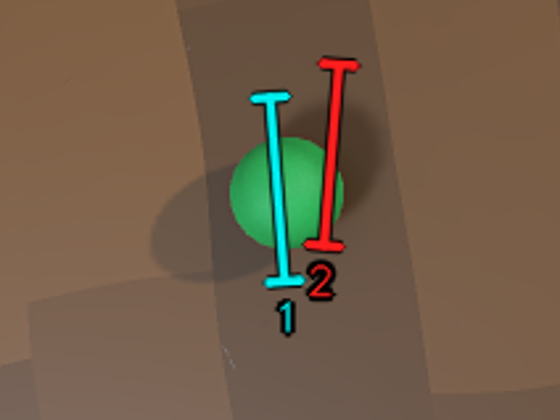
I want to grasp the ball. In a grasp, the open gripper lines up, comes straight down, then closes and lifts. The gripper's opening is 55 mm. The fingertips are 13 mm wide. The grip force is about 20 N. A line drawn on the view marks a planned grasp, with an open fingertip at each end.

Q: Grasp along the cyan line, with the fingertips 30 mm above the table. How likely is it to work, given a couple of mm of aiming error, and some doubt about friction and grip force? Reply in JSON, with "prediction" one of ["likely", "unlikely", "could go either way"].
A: {"prediction": "unlikely"}
